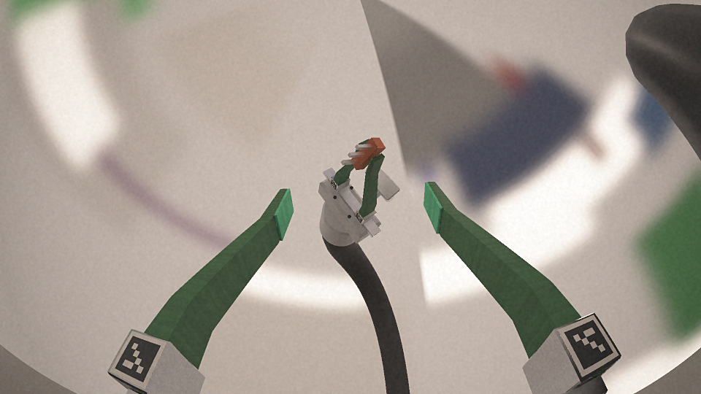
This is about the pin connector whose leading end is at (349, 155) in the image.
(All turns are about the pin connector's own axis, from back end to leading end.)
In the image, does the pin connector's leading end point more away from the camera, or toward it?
toward

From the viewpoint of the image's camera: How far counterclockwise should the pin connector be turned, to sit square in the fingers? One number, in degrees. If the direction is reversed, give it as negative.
7
